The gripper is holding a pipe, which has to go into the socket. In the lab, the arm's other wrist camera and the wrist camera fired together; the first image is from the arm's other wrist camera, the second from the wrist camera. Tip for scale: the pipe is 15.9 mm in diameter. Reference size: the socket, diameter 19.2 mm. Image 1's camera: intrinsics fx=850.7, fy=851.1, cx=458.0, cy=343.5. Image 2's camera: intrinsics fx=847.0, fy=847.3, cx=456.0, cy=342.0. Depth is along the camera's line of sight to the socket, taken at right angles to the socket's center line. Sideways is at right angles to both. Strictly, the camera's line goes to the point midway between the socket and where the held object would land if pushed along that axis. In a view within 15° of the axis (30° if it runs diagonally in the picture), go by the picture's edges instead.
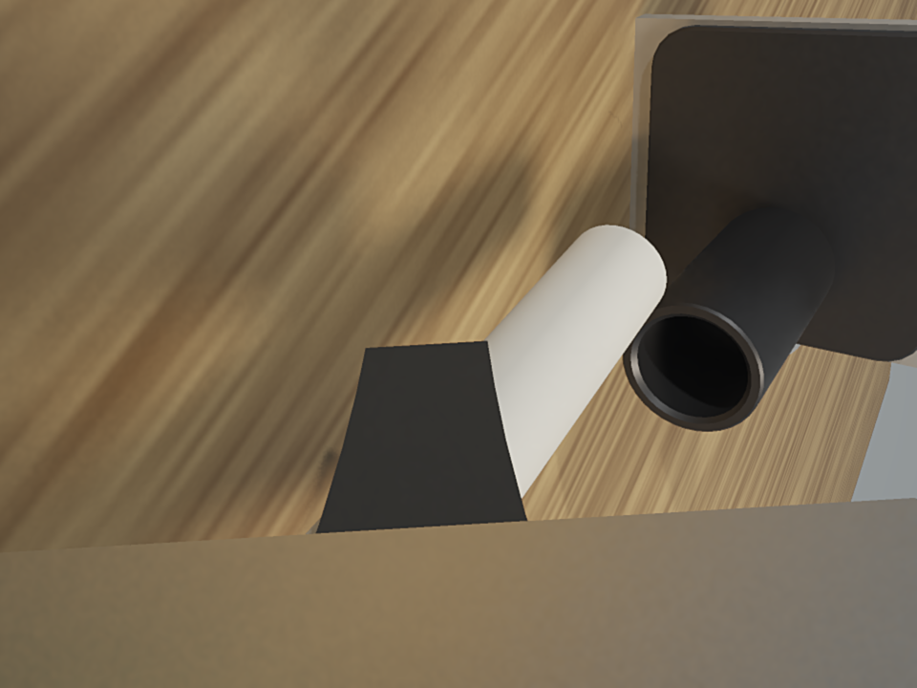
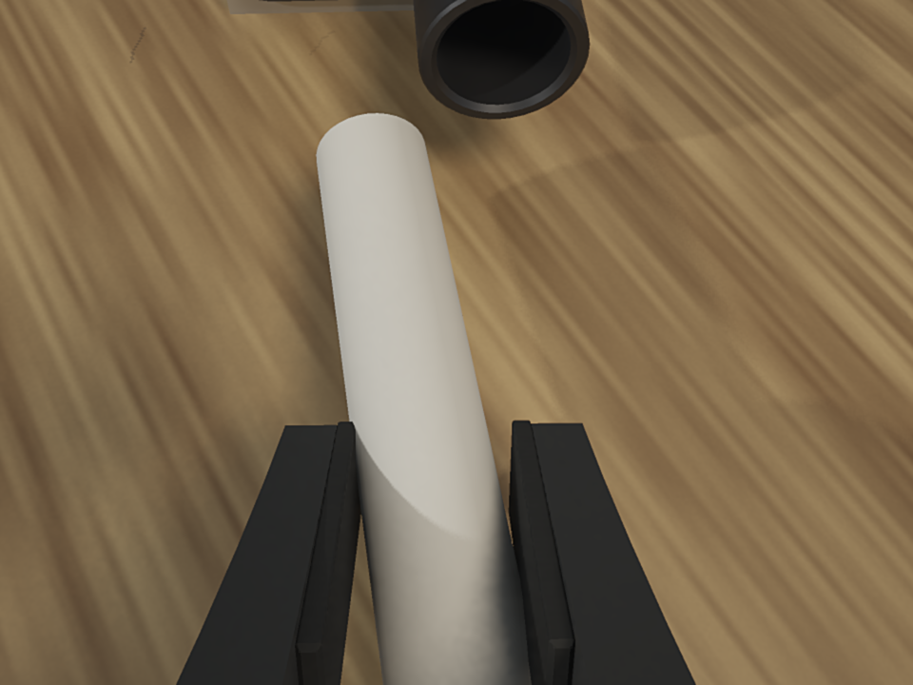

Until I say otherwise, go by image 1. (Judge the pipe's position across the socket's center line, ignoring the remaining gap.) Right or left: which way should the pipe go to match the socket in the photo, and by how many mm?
Right, 19 mm
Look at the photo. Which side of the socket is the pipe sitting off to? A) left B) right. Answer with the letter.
A
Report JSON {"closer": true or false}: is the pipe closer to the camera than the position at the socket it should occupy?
{"closer": true}
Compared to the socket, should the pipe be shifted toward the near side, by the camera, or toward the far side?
Toward the far side, 11 mm.
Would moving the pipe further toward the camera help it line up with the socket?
No
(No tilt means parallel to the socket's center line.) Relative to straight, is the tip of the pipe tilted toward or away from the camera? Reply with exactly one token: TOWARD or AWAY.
TOWARD
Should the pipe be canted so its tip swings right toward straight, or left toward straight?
Right
